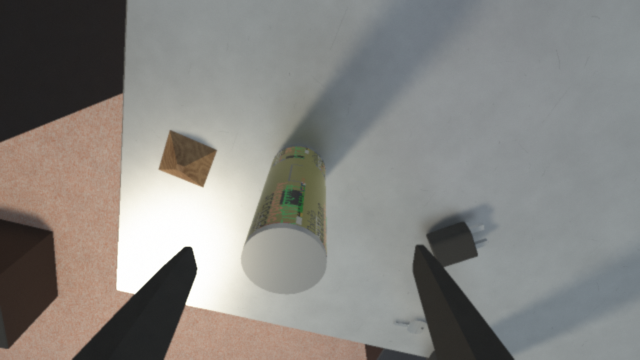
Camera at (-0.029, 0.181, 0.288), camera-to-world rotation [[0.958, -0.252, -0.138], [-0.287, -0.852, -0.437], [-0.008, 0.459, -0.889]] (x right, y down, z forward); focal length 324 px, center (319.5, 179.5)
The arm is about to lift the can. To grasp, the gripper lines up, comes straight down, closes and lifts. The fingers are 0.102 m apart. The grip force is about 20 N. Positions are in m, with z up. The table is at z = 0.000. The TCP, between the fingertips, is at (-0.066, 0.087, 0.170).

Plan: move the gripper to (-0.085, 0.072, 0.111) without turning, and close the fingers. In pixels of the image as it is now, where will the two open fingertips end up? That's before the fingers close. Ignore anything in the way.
(210, 220) and (366, 219)

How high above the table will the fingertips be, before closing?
0.111 m

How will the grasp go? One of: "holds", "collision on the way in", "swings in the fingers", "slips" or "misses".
holds

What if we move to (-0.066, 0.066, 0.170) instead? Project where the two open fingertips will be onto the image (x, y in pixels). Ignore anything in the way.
(214, 289) and (420, 288)
